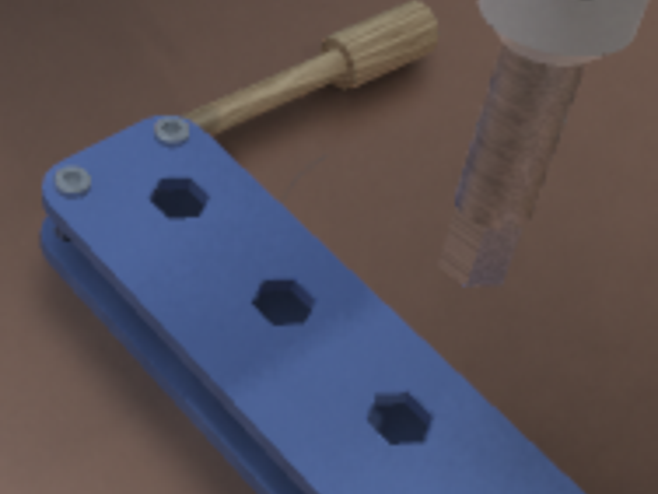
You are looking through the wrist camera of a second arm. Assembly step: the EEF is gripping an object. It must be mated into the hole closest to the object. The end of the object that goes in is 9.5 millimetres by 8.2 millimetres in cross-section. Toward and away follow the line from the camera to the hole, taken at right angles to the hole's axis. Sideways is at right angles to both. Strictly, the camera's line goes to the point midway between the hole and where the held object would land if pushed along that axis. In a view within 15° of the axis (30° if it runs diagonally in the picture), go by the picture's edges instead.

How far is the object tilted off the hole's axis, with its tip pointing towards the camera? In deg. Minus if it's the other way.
9

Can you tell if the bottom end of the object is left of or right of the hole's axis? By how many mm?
right, 0.5 mm

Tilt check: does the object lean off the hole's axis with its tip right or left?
right

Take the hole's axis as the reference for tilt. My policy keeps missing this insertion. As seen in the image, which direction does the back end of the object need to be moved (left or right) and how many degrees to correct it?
Right, 5 degrees
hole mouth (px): [400, 417]
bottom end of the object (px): [472, 267]
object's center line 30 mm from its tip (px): [540, 61]
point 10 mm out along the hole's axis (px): [418, 378]
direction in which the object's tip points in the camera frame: [-0.05, 0.70, 0.71]
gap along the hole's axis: 34.3 mm
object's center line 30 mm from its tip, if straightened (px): [553, 91]
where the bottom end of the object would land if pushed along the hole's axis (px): [405, 414]
